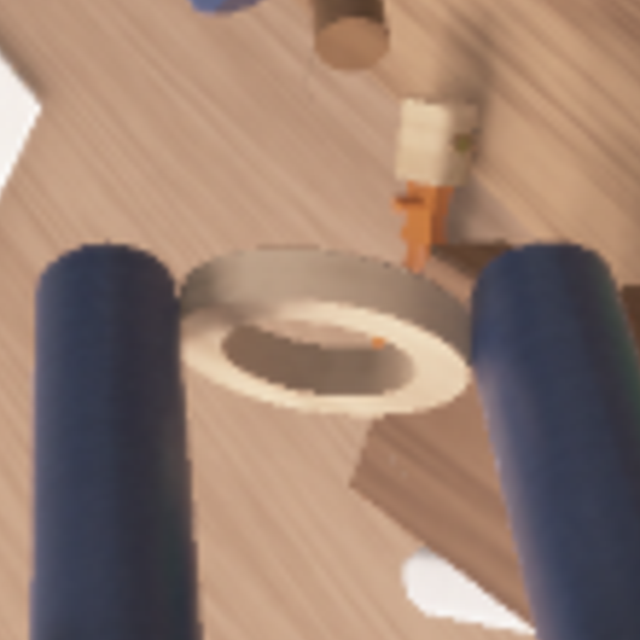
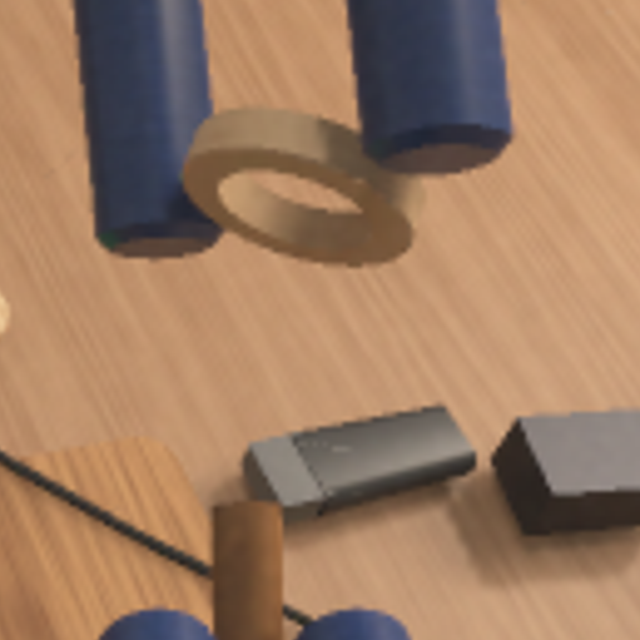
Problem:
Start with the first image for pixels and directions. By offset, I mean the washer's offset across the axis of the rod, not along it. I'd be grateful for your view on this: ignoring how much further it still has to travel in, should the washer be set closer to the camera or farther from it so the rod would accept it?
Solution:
closer
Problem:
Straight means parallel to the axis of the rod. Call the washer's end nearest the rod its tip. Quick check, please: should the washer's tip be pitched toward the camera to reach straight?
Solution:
No
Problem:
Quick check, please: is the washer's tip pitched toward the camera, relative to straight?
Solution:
Yes
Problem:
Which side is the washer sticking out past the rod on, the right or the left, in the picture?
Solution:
left
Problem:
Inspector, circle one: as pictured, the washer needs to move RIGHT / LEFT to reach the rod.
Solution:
Right
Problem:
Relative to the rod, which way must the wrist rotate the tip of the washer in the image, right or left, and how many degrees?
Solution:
Left, 14 degrees
